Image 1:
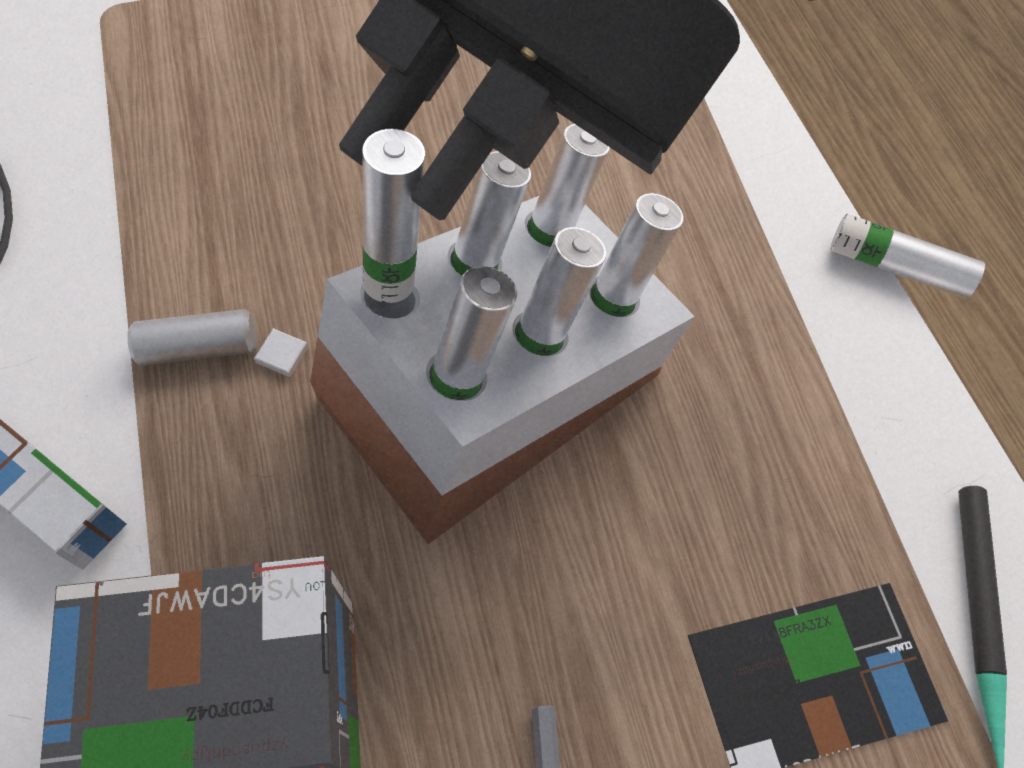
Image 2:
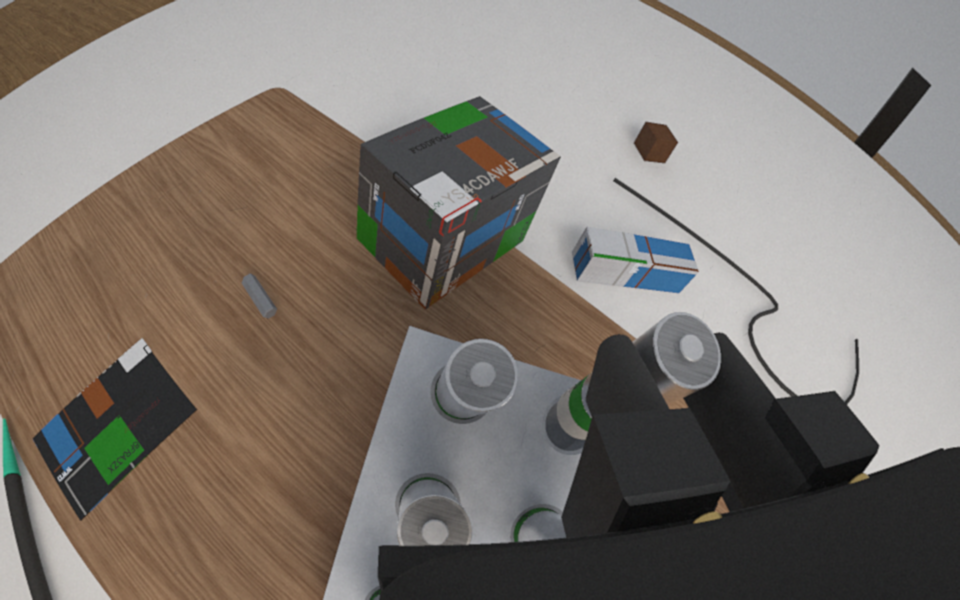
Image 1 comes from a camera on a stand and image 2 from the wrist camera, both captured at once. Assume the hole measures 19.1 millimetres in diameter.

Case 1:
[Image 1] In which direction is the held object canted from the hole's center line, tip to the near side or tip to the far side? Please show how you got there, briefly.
If it were straight, the held object would be seen about 42° from end-on
It's seen about 36° from end-on
Its back end leans 42 - 36 = 6° to the near side, so its tip points to the far side
Answer: Far side
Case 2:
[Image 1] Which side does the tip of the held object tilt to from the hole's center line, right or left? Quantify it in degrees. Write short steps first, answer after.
Tip at [388, 282]
50 mm back along its center line: [392, 185]
If it were straight, that would be at [413, 177]
The difference has a component of 18.4 px left
At about 3.27 px/mm, that's 18.4 / 3.27 = 5.6 mm
Its back end leans asin(5.6 / 50) = 6° that way, so its tip points right
Answer: 6 deg right
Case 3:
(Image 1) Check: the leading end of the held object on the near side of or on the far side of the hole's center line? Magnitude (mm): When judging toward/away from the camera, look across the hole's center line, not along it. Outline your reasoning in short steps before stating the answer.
Image 1: tip at [388, 282], hole at [390, 295]
Image 2: tip at [581, 412], hole at [572, 424]
Let g be the gap along the axis, d the offset away from image 1's camera, and s the offset to the right in image 1
s ≈ -1.8 mm
In image 1 it looks 4.4 mm out along the axis: 0.66 g + 0.75 d = 4.4
In image 2 it looks -3.6 mm across the axis (down is positive): 0.91 d + 0.41 s = -3.6
Solving: g = 10.2 mm, d = -3.1 mm
Answer: 3.1 mm to the near side
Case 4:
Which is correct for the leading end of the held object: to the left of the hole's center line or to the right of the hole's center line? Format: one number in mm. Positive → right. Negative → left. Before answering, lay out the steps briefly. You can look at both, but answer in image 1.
Tip at [388, 282], hole at [390, 295]
Gap along the axis ≈ 10.1 mm
Pushed straight in, it lands at [384, 300]
Its miss has a component of 5.1 px left
Scale that way ≈ 2.78 px/mm
Offset = 5.1 / 2.78 = 1.8 mm
Answer: -1.8
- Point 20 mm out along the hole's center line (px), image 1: [399, 258]
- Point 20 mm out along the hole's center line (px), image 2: [592, 422]
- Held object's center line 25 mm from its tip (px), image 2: [613, 394]
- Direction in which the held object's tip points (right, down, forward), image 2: [-0.18, 0.42, 0.89]
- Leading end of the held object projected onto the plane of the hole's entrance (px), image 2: [572, 414]
